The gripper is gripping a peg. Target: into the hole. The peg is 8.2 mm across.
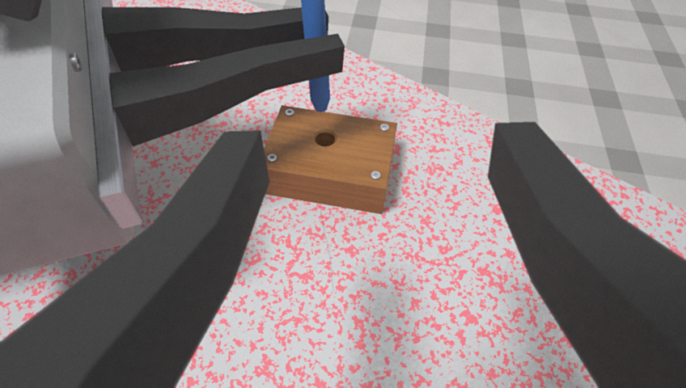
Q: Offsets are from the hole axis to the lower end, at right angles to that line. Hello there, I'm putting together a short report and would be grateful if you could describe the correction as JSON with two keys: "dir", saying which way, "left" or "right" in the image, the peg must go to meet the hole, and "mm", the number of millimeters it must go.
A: {"dir": "right", "mm": 1.8}

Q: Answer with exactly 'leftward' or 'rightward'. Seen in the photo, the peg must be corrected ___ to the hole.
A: rightward

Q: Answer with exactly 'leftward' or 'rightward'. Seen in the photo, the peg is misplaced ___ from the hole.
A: leftward

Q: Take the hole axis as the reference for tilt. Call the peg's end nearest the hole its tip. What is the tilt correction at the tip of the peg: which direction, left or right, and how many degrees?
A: Left, 4°

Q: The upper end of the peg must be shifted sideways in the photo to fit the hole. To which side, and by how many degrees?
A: Right, 4°

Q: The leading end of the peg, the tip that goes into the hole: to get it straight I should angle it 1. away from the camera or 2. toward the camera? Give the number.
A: 1
